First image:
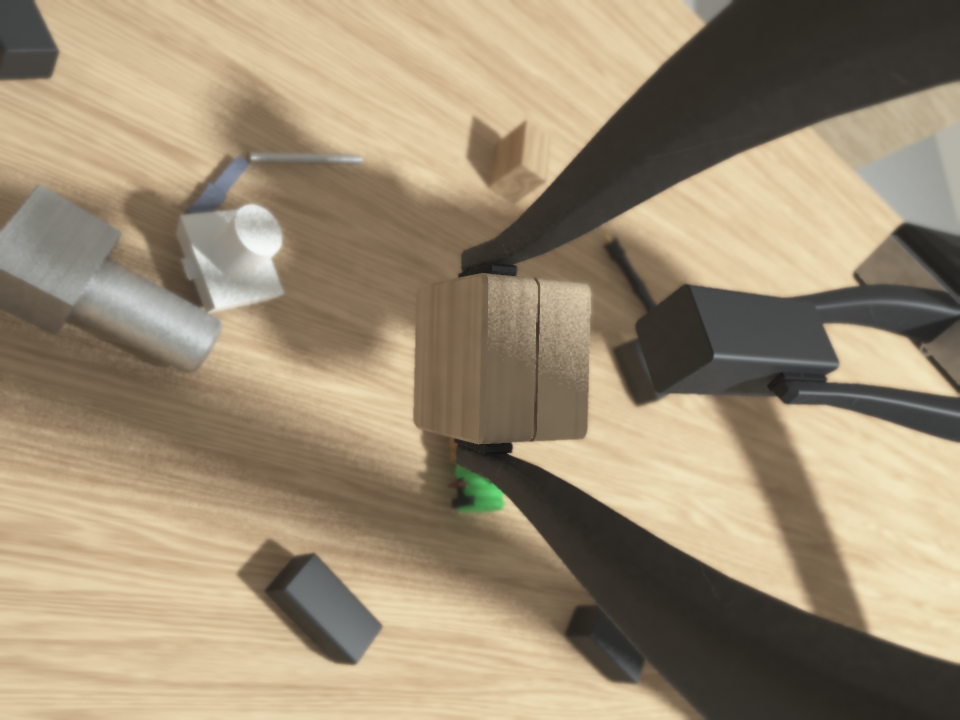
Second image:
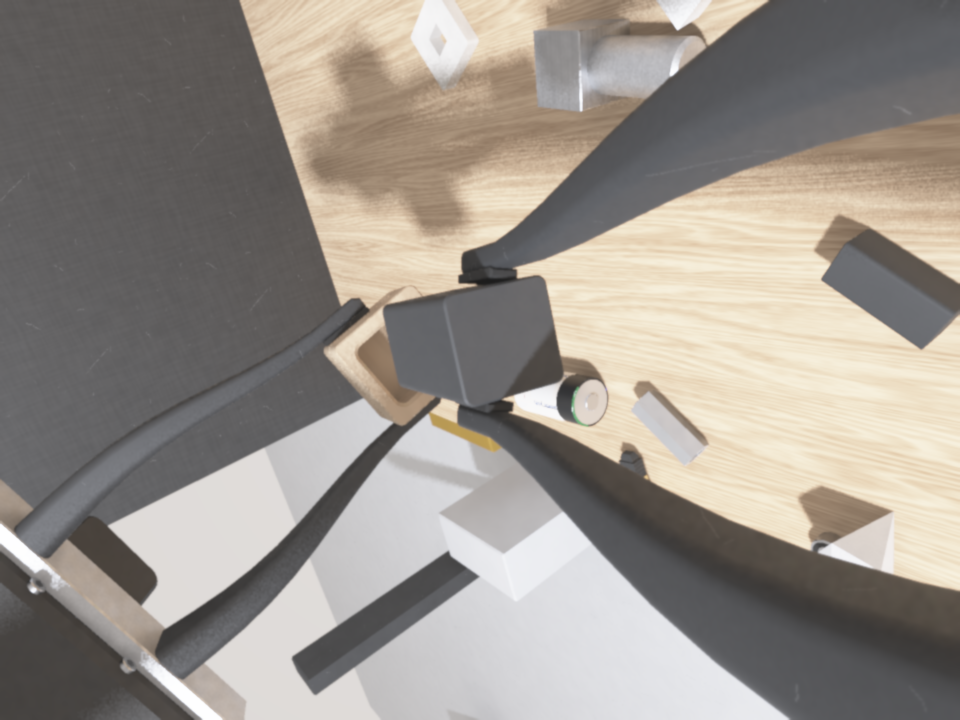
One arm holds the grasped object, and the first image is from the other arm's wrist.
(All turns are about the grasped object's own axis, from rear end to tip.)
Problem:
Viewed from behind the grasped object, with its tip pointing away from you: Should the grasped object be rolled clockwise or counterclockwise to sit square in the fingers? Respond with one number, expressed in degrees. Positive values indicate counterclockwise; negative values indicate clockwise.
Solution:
-15
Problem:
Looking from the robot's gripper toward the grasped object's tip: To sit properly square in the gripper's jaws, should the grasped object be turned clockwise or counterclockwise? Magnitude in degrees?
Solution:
15 degrees clockwise
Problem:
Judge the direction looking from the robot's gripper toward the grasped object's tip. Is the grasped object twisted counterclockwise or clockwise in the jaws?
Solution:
counterclockwise
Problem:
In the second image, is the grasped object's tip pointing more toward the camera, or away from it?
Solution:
away
